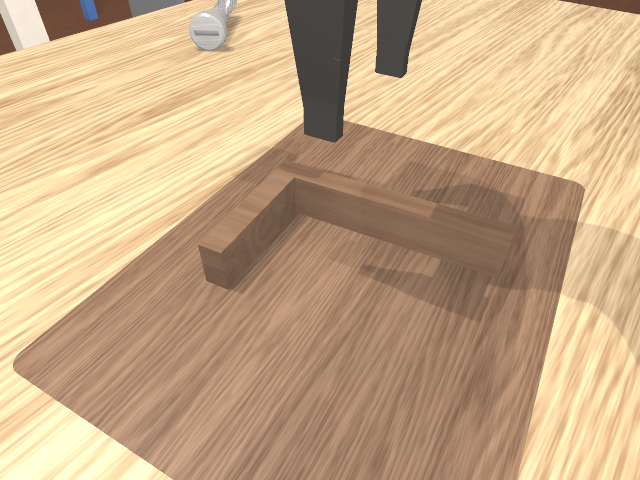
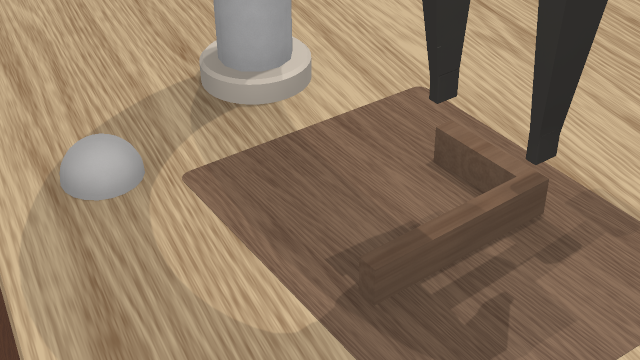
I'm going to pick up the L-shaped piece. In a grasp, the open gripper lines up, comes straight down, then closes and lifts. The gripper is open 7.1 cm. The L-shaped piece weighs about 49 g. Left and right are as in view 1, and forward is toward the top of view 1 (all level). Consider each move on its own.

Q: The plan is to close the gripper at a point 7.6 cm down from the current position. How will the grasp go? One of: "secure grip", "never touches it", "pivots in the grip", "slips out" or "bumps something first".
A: secure grip

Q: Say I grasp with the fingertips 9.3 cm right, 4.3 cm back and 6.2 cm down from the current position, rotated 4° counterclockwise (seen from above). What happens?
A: The fingers miss it, and close on air.

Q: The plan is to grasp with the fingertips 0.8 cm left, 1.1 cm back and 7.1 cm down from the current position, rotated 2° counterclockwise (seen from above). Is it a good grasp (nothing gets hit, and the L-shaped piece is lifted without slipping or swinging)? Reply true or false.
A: true

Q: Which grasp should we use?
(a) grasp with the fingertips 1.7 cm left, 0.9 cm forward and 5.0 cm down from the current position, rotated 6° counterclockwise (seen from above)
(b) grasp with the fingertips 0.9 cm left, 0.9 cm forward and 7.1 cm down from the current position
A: (b)

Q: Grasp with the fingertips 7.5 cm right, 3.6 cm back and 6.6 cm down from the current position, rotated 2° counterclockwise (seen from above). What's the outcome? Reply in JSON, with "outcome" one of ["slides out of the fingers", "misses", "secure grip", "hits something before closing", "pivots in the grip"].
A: {"outcome": "secure grip"}

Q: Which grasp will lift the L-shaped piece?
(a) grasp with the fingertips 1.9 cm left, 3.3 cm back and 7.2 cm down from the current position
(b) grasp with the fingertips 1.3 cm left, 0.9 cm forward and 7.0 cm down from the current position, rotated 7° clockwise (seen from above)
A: (b)

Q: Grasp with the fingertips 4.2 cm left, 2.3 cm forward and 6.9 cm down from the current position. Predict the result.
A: A finger hits the L-shaped piece on the way in.

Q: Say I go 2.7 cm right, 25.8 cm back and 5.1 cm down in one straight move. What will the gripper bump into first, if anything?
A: Nothing

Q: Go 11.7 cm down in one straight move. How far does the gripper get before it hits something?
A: About 8.2 cm

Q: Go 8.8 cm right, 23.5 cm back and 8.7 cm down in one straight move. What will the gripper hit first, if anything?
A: The dome
